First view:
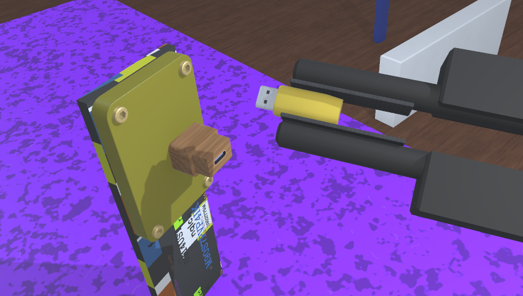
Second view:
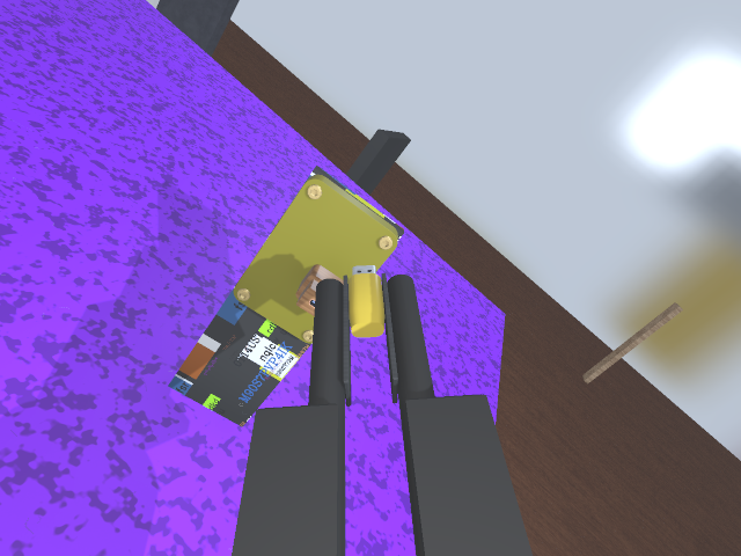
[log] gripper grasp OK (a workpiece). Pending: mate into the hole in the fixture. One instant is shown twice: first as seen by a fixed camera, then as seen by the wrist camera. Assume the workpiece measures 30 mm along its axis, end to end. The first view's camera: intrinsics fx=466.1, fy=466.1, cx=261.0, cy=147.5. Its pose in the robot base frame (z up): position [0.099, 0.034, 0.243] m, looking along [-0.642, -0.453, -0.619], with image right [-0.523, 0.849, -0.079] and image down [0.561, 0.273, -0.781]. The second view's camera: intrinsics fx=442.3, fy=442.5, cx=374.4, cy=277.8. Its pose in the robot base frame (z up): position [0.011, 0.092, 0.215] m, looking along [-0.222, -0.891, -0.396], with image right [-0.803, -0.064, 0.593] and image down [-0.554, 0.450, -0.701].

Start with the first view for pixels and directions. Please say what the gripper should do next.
Tilt the workpiece's back end 4 deg down in the image and 15 deg towards the camera, pivoting on its tip. Twist it 38 deg clockwise, as seen from its back end. Shift the workpiece 2.76 cm down in the image and 2.55 cm away from the camera. Then slide it straight in.
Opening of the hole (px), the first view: (220, 157)
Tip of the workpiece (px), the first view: (258, 96)
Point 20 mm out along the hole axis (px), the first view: (259, 171)
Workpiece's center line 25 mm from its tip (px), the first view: (326, 110)
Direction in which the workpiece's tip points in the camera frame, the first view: [-0.95, -0.23, 0.21]
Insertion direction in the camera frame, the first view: [-0.85, -0.27, 0.45]
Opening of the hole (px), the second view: (318, 306)
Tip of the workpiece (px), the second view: (364, 267)
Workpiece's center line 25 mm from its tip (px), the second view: (367, 319)
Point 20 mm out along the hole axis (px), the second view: (309, 332)
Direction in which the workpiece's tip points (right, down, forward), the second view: [-0.06, -0.65, 0.76]
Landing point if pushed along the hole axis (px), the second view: (369, 242)
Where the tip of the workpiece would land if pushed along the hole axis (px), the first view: (206, 82)
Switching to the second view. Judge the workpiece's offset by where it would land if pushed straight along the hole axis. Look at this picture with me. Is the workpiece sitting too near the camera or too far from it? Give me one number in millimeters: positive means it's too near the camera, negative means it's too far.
+35.3 mm
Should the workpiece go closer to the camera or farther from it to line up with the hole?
Farther
